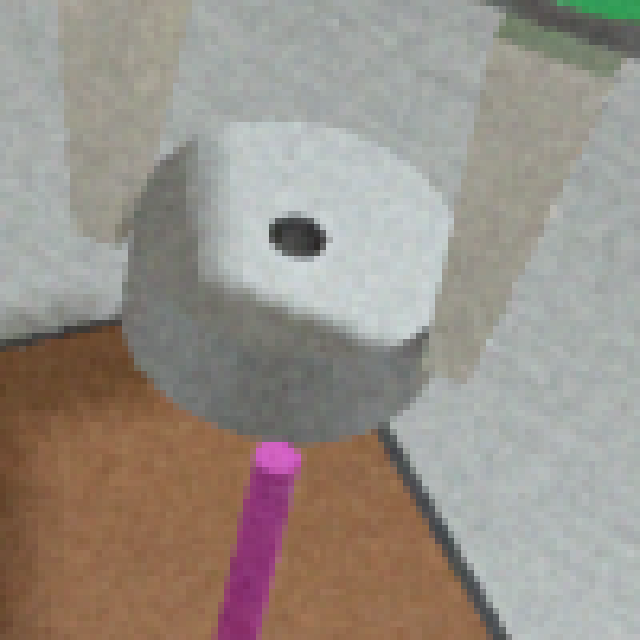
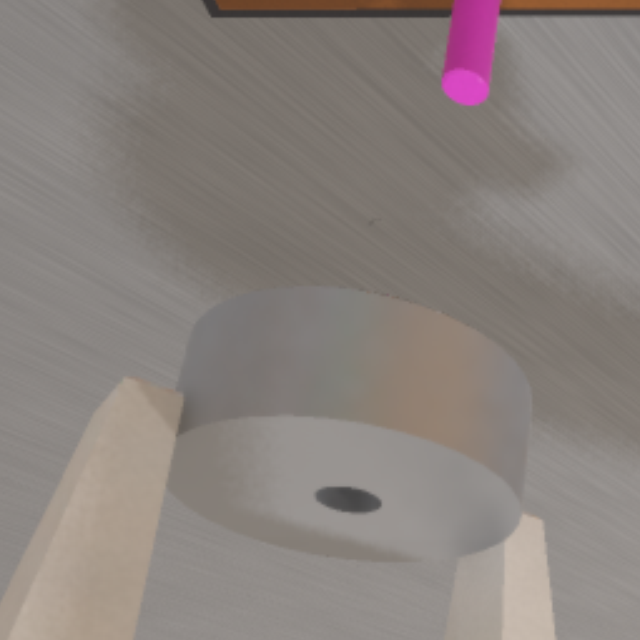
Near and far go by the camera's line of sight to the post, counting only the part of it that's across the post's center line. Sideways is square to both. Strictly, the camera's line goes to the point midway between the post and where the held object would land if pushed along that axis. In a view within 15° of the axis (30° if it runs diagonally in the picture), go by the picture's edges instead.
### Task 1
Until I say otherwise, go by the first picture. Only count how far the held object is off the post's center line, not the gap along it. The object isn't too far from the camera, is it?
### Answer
No, it isn't.
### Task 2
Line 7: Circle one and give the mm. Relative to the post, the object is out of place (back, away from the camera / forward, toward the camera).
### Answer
Forward, toward the camera, 12.8 mm
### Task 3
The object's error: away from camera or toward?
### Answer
Toward the camera.
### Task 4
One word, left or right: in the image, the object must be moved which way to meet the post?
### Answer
right
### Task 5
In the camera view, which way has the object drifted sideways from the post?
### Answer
To the left
